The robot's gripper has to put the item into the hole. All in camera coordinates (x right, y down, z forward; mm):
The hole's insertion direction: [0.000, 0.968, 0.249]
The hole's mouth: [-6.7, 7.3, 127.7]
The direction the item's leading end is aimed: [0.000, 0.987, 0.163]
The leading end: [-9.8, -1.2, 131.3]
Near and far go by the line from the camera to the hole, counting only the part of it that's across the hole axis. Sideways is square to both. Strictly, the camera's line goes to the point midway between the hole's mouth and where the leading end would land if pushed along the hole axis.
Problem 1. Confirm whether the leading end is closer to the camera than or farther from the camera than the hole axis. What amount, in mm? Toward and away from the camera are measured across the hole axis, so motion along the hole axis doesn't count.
6 mm farther
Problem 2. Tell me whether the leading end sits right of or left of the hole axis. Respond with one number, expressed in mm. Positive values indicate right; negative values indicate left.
-3
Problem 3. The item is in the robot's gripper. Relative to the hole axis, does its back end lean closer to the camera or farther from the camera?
Farther
